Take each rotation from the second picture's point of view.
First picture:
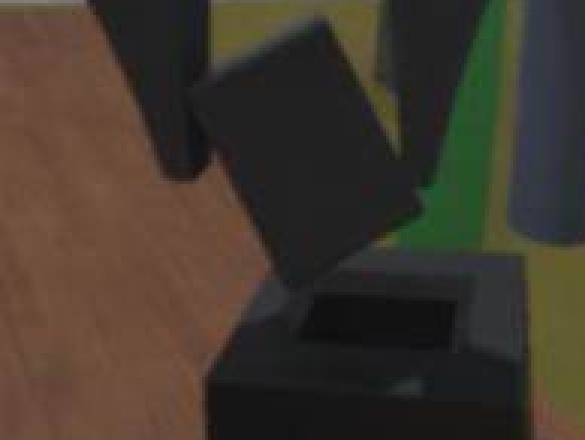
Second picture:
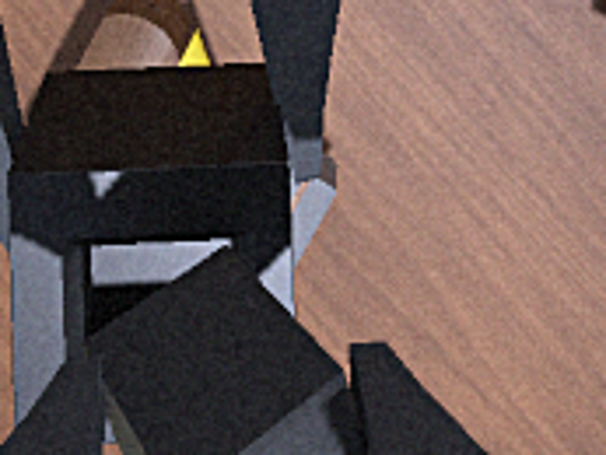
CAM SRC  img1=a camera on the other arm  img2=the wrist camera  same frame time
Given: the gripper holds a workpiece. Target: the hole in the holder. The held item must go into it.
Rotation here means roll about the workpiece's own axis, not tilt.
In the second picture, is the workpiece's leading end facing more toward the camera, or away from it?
Away

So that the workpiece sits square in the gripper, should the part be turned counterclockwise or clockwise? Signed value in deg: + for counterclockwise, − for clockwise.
-17
